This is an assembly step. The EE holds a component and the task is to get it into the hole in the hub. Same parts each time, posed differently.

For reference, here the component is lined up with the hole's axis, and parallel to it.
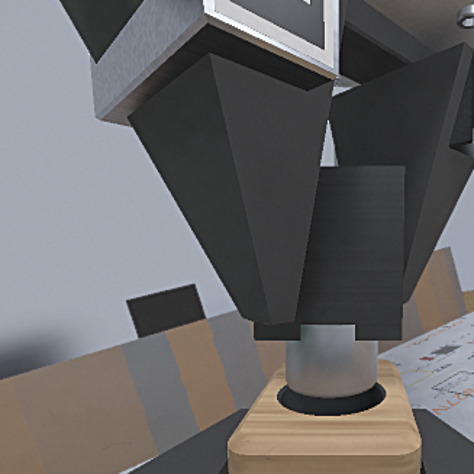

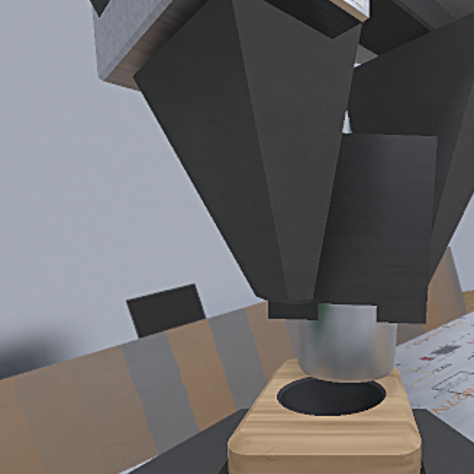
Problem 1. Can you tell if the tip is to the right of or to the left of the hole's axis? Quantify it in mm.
3.1 mm right
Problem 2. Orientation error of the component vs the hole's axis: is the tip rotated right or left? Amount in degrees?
2° left
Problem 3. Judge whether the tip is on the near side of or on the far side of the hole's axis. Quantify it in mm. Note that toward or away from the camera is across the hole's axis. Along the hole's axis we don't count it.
4.0 mm to the near side
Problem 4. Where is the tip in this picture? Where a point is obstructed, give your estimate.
(346, 366)
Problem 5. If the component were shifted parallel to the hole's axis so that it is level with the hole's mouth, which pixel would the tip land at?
(346, 399)

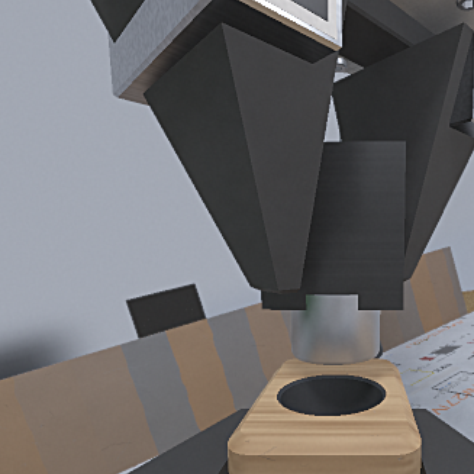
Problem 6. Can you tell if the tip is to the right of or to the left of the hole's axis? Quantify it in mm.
0.9 mm right
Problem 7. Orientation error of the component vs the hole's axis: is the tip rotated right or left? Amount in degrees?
0°
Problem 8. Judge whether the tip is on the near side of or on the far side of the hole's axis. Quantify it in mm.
3.7 mm to the far side
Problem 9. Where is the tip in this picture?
(336, 352)
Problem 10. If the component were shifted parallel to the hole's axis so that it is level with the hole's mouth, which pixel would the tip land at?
(336, 385)

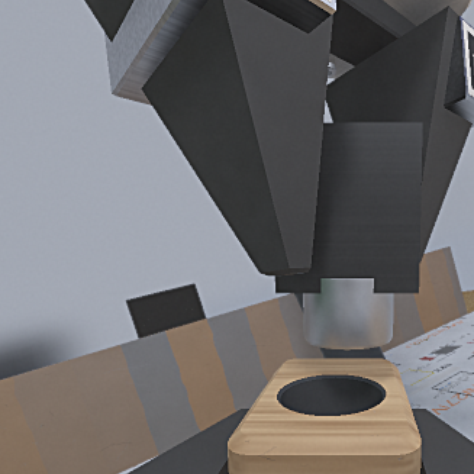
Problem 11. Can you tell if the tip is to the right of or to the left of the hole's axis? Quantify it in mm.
3.7 mm right
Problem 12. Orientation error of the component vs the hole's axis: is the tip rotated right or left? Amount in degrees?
0°
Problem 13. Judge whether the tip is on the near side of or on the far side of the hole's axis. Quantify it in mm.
3.1 mm to the far side
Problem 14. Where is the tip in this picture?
(348, 338)
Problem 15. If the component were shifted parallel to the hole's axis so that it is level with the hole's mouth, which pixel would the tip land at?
(348, 386)

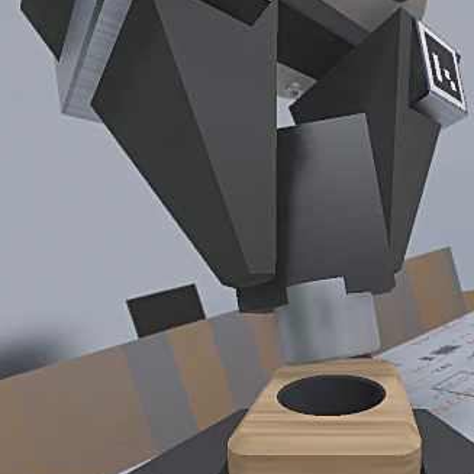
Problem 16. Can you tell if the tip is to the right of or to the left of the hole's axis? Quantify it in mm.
0.1 mm right
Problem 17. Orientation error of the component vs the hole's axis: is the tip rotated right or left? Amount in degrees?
9° right
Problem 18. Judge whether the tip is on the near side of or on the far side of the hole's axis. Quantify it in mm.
6.1 mm to the near side
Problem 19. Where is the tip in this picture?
(332, 356)
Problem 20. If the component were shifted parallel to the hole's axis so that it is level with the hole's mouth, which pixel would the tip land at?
(332, 403)

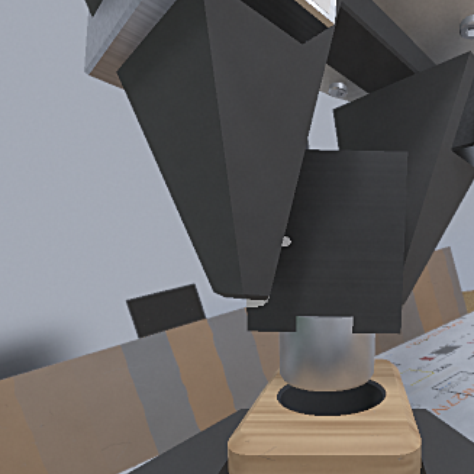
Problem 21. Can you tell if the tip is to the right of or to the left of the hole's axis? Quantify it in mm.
0.9 mm left
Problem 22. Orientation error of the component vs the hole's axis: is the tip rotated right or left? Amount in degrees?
1° left
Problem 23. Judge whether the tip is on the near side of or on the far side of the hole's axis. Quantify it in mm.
1.7 mm to the near side
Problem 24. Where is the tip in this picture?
(327, 373)
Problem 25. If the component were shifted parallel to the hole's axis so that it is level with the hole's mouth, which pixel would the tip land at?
(327, 395)

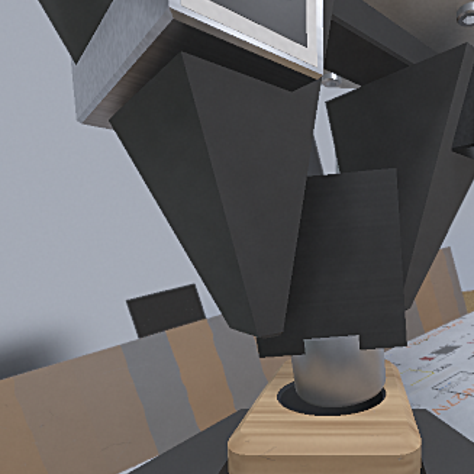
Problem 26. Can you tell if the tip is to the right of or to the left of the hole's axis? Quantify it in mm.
2.0 mm right
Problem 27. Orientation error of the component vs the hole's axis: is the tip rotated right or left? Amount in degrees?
5° right
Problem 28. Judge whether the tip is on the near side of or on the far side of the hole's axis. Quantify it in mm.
0.4 mm to the far side
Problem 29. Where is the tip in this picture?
(341, 384)
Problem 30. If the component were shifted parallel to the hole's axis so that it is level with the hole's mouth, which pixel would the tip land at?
(341, 391)

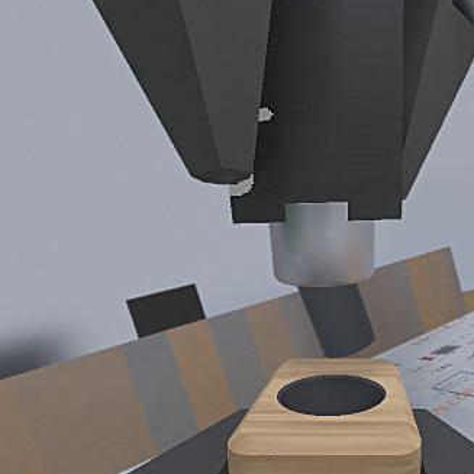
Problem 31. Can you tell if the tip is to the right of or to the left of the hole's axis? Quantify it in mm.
1.2 mm left
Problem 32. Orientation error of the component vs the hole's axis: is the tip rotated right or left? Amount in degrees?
2° right
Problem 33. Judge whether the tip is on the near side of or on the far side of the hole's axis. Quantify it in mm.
4.3 mm to the near side
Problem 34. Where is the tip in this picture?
(324, 274)
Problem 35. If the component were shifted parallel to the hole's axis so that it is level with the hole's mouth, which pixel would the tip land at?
(326, 400)
